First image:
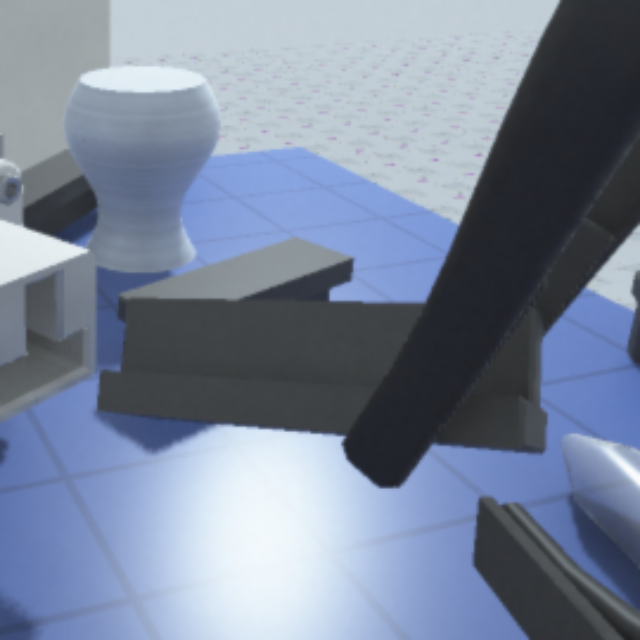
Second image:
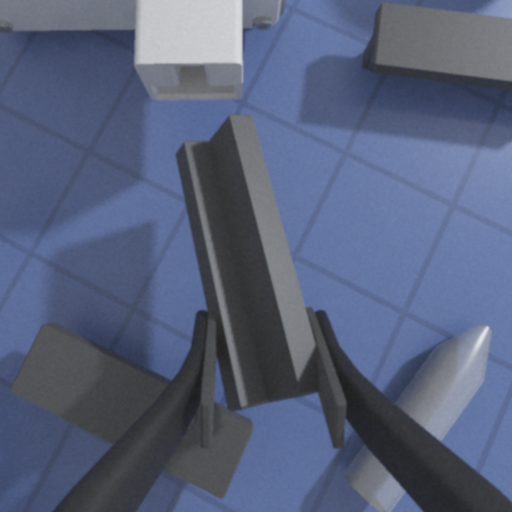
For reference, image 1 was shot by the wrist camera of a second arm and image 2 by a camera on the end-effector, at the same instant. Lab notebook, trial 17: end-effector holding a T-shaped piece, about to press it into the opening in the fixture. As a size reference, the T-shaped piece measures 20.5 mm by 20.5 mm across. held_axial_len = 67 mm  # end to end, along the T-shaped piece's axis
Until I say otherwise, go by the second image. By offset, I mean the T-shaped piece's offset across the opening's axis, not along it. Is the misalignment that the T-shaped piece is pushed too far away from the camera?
Yes

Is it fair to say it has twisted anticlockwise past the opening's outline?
No

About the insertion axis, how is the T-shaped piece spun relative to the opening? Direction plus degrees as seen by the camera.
CW 29°

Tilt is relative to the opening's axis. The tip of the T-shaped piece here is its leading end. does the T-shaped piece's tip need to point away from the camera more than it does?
no

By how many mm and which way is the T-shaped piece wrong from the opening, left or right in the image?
8.3 mm right

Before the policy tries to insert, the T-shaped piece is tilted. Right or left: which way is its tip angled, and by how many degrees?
Left, 12 degrees

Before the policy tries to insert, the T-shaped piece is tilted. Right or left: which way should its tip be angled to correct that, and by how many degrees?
Right, 12 degrees

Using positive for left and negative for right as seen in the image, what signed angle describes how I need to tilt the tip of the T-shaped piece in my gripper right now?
-12°
